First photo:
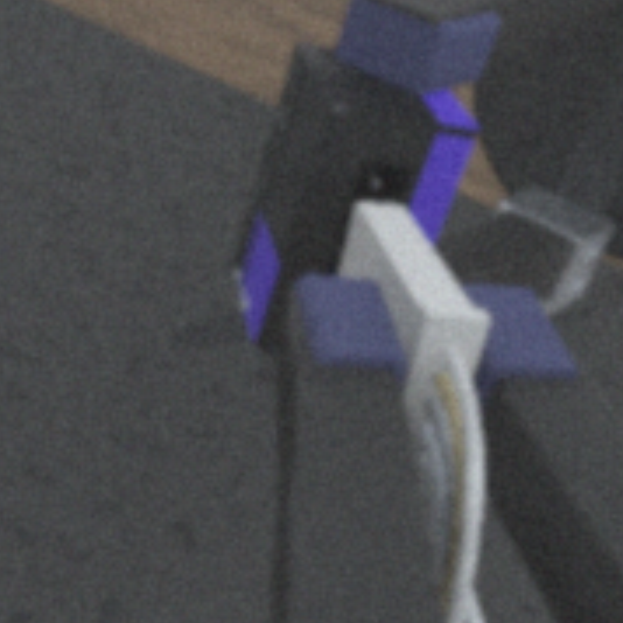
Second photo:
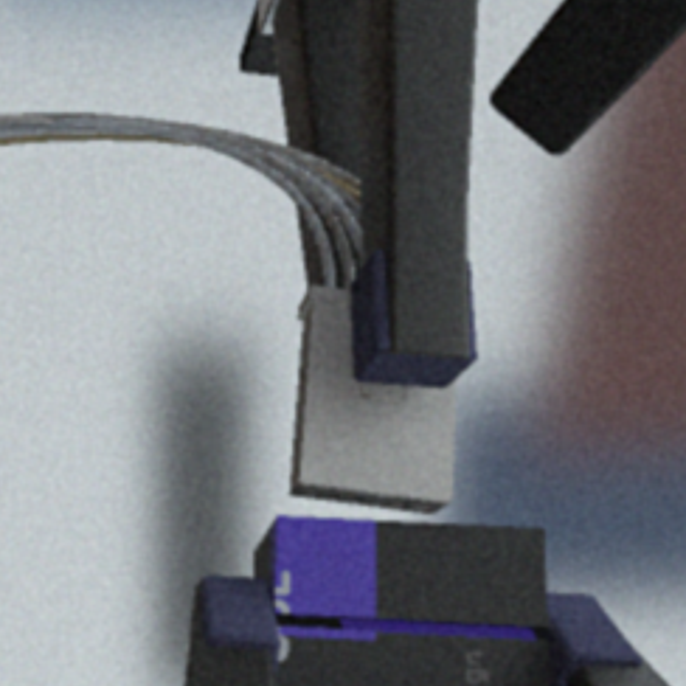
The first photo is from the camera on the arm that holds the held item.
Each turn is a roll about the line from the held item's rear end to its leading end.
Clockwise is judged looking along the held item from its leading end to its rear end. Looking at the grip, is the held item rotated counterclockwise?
yes
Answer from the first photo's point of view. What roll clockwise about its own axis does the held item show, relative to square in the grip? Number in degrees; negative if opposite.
2.4
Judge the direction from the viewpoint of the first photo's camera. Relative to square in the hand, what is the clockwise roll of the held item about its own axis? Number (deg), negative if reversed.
2.4
